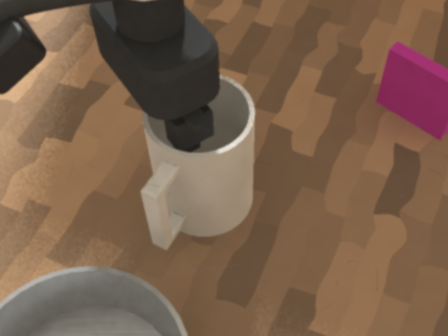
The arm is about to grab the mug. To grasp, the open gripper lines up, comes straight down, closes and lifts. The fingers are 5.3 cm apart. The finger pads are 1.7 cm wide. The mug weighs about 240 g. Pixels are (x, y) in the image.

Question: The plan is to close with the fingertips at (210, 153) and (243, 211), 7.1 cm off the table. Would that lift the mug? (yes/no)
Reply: yes
